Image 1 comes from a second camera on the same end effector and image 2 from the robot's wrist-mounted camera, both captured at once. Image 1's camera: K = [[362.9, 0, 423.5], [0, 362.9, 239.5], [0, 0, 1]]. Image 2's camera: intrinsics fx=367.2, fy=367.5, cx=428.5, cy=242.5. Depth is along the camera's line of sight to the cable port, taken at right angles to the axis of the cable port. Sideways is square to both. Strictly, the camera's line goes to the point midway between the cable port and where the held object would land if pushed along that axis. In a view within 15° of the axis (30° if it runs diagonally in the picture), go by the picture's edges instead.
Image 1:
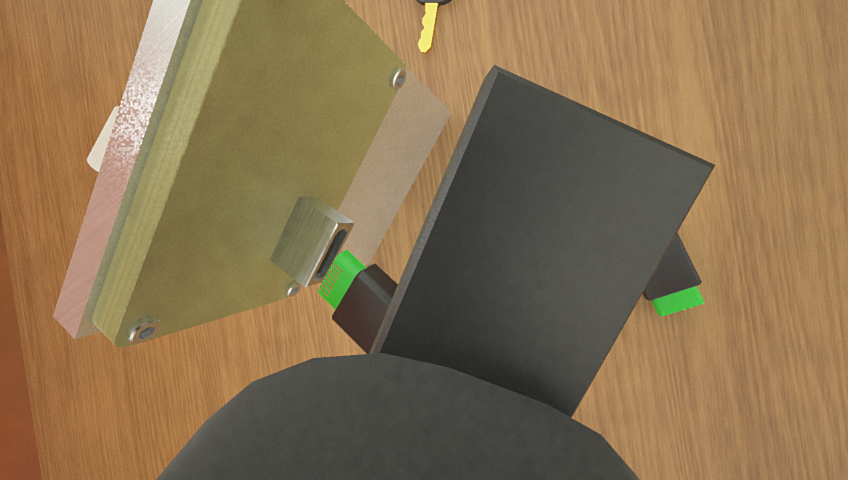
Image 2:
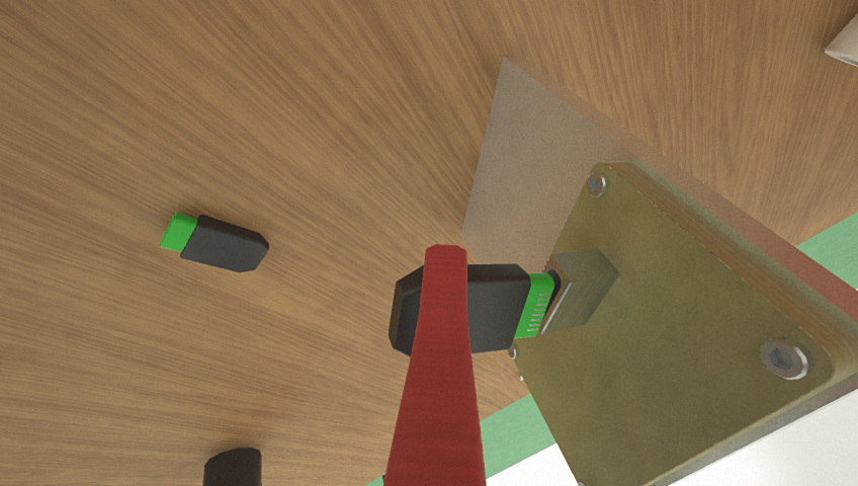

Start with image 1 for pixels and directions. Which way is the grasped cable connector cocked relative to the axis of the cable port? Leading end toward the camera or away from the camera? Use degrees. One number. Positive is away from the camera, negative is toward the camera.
-5
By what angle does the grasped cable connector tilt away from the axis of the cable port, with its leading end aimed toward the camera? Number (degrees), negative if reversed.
5
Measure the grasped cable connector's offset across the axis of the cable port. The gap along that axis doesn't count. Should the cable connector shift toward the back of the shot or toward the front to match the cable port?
Toward the back
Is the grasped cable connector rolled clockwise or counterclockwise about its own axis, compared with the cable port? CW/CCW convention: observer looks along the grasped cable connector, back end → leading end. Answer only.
Counterclockwise
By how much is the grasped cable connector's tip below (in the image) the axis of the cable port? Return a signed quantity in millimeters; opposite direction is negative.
3.8
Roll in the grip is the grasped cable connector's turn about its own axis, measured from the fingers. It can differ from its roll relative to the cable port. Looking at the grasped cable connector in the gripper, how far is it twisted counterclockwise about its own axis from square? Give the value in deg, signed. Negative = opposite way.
17
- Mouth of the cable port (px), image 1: [330, 255]
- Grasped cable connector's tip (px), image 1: [332, 271]
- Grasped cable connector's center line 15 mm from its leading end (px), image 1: [367, 305]
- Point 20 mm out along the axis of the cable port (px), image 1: [380, 291]
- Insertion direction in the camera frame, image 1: [-0.81, -0.53, 0.25]
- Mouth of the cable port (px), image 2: [545, 296]
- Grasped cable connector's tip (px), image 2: [539, 305]
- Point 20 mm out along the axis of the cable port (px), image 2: [481, 309]
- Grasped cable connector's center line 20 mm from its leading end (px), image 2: [473, 310]
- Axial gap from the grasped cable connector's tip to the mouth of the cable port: 5.0 mm
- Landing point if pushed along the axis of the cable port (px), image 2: [555, 302]
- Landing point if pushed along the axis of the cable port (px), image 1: [320, 262]
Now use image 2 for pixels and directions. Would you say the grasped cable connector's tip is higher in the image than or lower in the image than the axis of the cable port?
Lower
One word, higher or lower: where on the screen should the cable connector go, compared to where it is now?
higher
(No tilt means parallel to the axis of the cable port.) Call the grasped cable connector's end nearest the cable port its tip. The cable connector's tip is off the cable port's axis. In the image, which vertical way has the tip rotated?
Down
